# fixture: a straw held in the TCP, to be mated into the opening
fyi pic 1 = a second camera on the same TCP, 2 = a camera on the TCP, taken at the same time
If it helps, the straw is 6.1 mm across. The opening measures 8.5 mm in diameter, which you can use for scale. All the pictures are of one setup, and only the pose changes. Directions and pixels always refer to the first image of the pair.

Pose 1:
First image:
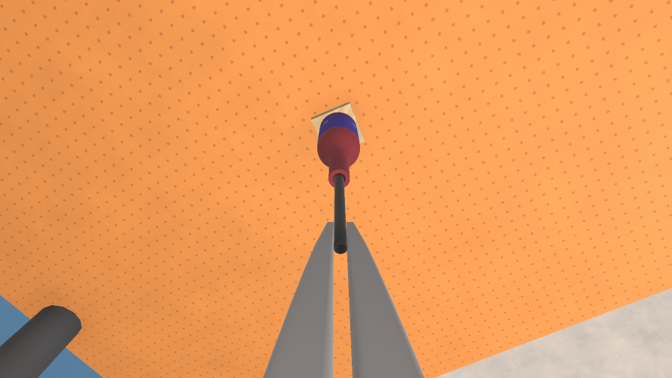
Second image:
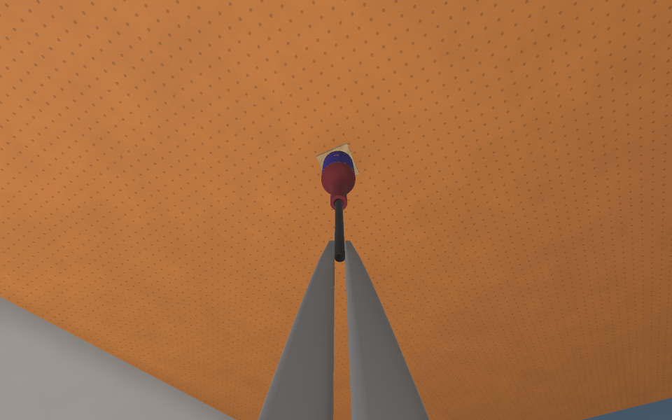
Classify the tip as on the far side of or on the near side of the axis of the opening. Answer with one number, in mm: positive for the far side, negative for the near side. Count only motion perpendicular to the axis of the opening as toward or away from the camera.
0.0
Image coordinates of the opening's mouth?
[339, 179]

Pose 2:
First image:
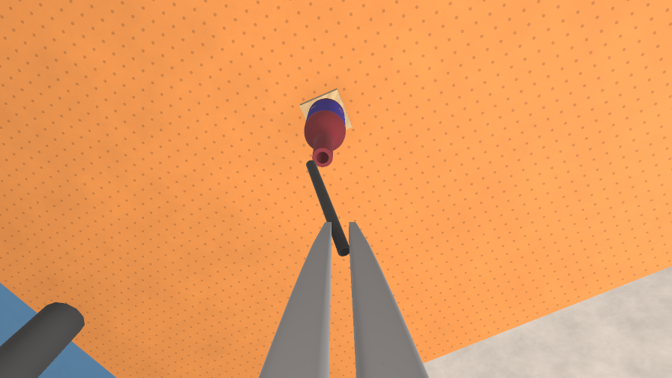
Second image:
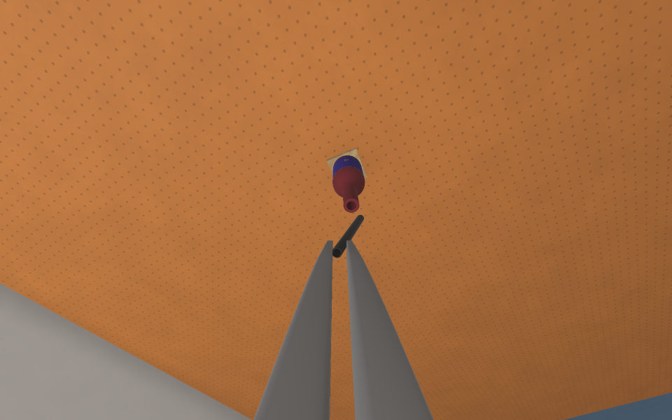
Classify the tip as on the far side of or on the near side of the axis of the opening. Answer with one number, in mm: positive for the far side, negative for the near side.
-2.0
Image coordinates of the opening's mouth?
[322, 157]

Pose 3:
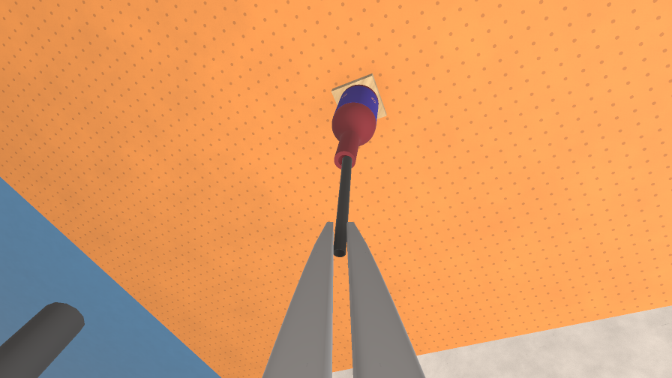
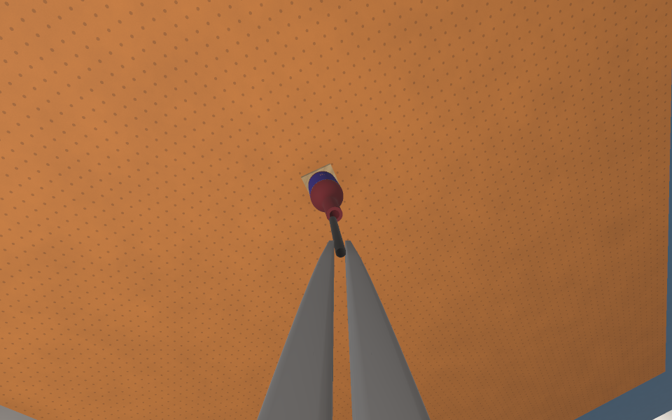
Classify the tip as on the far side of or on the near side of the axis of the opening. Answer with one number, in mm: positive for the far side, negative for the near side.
-3.3
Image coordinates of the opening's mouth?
[344, 160]

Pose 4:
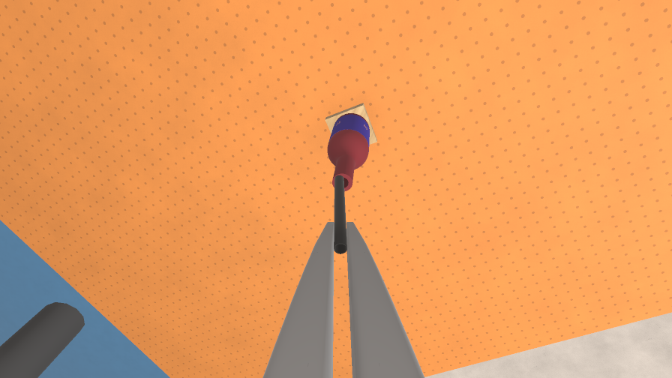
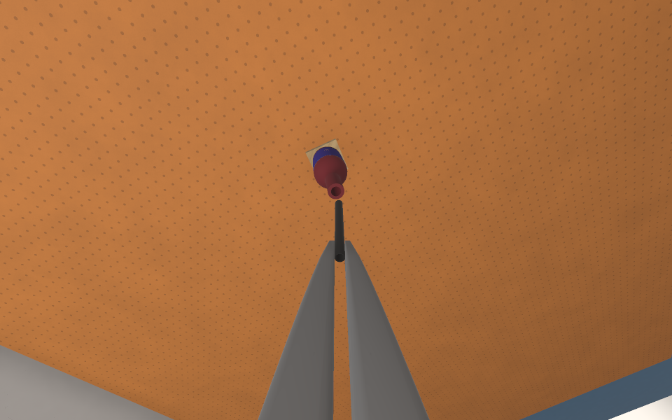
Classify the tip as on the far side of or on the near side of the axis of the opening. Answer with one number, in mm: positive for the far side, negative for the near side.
-6.9
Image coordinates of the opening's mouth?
[342, 182]

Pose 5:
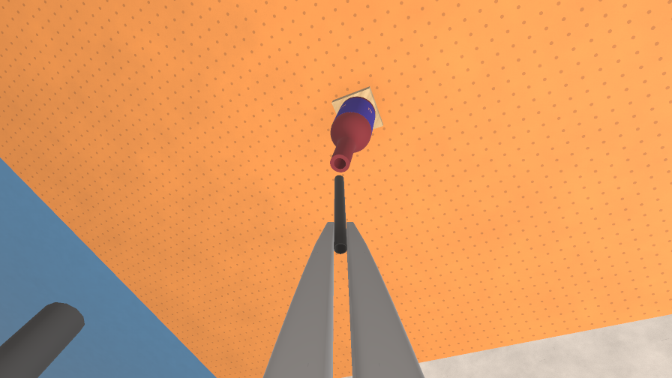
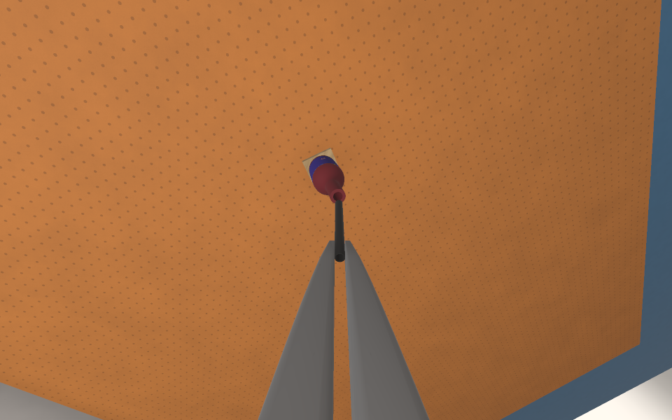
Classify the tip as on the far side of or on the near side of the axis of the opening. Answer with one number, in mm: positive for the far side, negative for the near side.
0.1
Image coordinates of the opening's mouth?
[339, 163]

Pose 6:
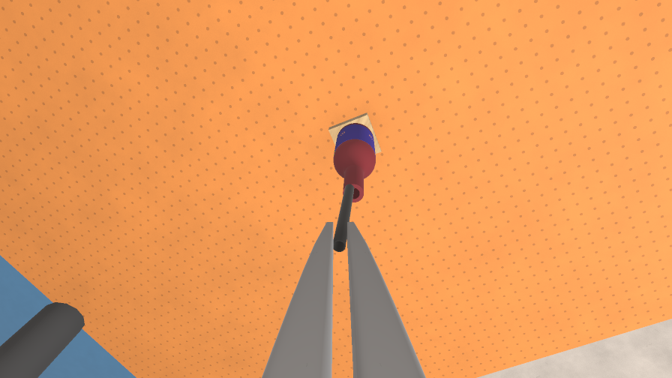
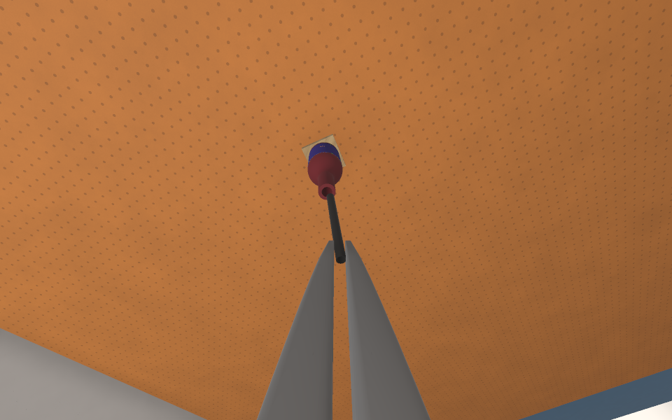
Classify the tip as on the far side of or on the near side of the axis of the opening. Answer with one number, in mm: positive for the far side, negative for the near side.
-3.8
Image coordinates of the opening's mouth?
[353, 193]
